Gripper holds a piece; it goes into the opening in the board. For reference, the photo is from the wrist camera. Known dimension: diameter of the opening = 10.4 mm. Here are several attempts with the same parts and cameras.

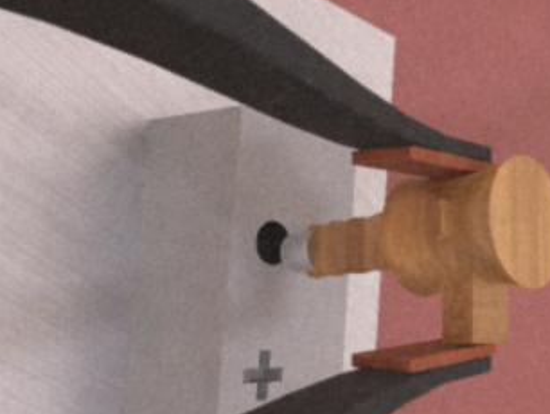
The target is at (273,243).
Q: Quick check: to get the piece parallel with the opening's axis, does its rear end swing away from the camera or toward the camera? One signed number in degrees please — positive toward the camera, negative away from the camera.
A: -4.8
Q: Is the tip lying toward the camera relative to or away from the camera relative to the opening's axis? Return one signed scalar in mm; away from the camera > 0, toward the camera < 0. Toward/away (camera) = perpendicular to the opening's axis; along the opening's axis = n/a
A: +0.8
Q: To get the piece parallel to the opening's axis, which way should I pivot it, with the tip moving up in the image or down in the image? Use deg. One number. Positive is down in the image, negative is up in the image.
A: -5.0
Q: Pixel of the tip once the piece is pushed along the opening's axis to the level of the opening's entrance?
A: (276,254)
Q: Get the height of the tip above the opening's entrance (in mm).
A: 6.9

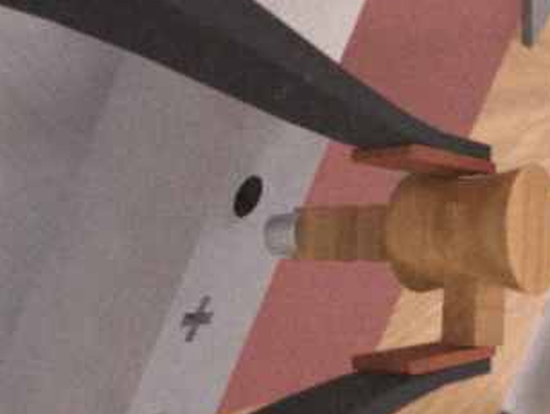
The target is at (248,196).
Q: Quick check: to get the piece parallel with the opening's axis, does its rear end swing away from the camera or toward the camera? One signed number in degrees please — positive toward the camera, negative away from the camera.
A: -21.5
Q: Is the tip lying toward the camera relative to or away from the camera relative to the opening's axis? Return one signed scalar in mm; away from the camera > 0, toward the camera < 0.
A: -1.1
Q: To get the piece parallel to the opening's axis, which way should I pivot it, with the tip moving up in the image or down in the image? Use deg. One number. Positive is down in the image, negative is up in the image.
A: -19.3
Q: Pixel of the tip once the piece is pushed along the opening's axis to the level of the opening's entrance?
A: (236,215)
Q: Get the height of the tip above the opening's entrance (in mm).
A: 11.4

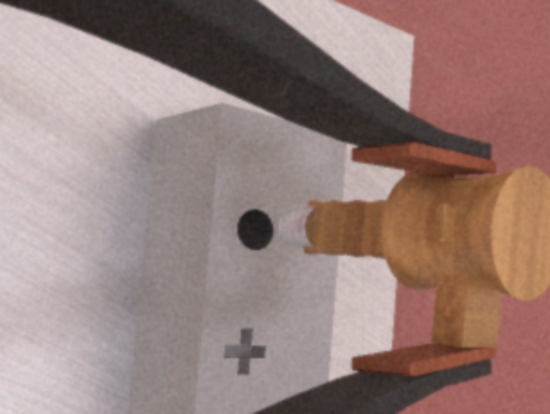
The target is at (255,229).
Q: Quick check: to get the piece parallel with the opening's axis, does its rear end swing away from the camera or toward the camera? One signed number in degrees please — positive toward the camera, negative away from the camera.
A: +4.6
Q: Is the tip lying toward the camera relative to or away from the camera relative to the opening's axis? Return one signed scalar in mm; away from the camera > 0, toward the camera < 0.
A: -3.8
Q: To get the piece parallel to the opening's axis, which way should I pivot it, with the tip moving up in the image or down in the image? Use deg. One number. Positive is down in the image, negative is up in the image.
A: +2.9
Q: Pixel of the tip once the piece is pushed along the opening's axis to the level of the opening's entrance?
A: (242,229)
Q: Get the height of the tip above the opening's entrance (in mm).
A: 22.1

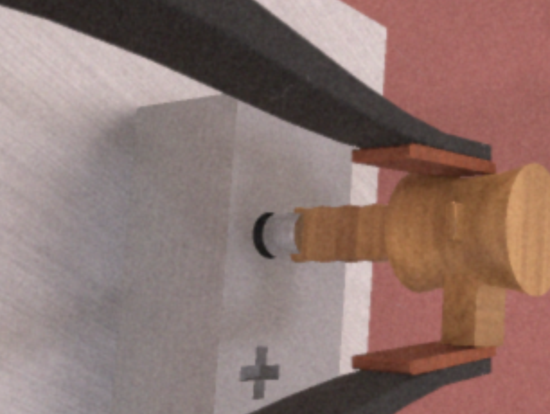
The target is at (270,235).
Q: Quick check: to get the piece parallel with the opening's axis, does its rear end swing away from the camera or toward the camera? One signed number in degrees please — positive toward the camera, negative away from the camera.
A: 0.0
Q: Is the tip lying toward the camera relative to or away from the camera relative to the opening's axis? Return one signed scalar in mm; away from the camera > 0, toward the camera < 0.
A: 0.0
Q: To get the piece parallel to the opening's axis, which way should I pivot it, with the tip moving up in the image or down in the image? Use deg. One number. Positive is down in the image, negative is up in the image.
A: 0.0
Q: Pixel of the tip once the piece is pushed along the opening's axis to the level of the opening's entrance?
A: (270,235)
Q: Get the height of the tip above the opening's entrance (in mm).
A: 2.5

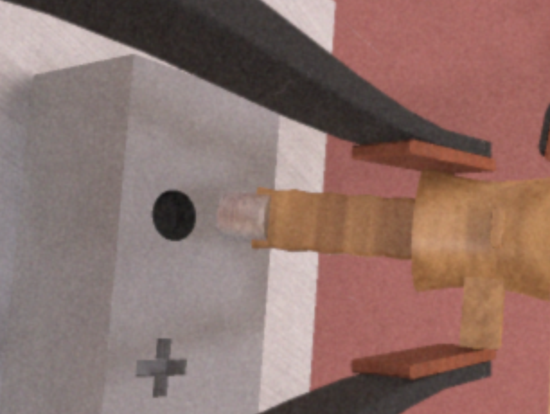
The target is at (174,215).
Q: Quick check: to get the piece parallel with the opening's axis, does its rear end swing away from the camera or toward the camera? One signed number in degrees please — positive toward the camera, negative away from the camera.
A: +25.5
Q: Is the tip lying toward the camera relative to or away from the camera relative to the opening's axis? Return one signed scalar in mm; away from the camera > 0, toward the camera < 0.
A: +1.5
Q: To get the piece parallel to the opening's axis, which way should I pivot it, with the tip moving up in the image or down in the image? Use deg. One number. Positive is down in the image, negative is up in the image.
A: +6.2
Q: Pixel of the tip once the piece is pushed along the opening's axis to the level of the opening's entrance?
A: (181,218)
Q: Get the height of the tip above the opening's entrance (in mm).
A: 13.3

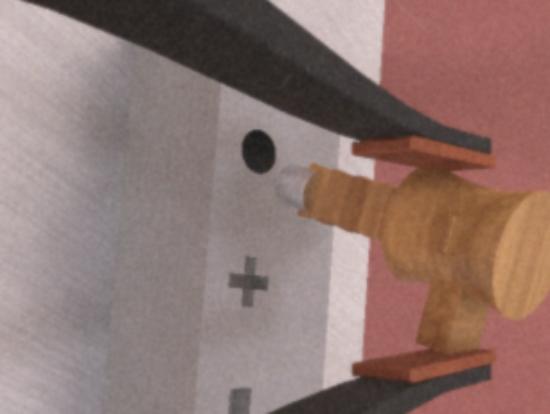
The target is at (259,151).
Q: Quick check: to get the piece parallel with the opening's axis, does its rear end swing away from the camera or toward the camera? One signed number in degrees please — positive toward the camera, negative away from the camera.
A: -3.6
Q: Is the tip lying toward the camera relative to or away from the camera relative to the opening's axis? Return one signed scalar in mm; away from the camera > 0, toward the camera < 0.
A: -2.5
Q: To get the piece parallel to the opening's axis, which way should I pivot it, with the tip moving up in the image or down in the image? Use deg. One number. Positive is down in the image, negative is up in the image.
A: +14.2
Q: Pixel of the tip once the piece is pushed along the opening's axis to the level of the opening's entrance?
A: (255,187)
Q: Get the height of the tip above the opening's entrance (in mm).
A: 11.9

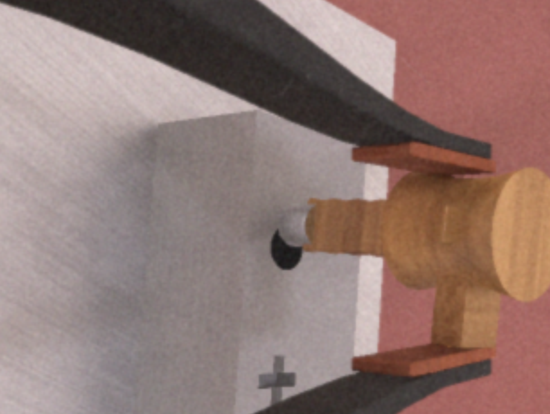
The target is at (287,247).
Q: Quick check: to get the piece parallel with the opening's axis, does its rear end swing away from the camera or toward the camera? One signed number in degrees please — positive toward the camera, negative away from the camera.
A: -6.0
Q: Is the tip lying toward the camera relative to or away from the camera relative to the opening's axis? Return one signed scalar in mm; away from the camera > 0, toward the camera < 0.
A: -1.3
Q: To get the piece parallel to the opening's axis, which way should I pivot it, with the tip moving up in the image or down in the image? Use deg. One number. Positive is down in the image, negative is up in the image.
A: +3.0
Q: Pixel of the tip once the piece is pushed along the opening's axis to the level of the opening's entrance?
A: (282,224)
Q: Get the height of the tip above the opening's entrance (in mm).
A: 3.8

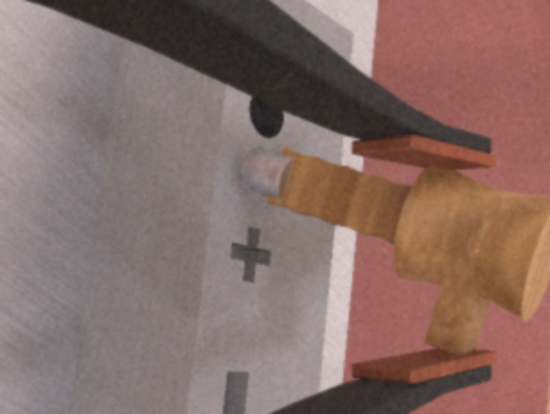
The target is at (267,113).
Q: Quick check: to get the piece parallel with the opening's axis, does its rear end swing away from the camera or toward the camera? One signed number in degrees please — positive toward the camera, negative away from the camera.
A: +7.7
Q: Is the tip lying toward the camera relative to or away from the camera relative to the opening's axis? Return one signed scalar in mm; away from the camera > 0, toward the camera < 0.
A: -7.8
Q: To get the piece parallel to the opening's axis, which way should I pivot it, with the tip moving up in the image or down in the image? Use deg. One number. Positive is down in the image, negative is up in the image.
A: +19.0
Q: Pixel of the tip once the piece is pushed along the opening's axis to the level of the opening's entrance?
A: (248,169)
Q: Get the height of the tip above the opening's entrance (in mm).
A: 1.8
